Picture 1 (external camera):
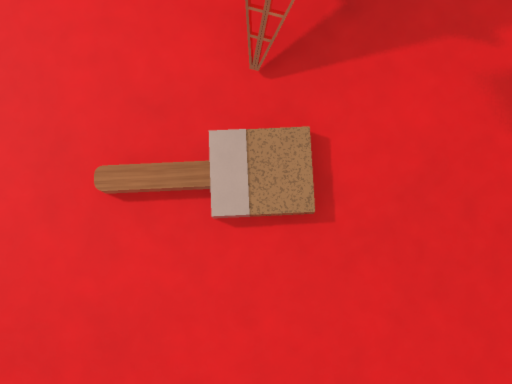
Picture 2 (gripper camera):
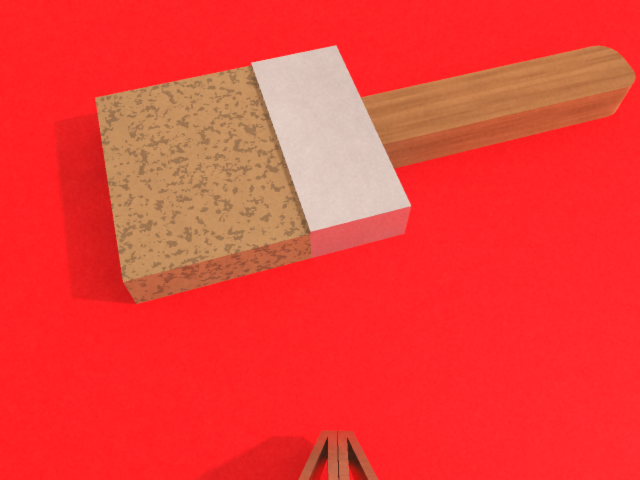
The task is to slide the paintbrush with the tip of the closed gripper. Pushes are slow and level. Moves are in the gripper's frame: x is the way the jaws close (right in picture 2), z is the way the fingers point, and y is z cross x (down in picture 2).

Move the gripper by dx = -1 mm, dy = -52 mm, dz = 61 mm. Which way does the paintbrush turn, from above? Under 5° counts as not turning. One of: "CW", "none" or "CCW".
none

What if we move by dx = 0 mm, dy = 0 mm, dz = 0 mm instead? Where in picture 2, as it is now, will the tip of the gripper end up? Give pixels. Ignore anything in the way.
(336, 439)
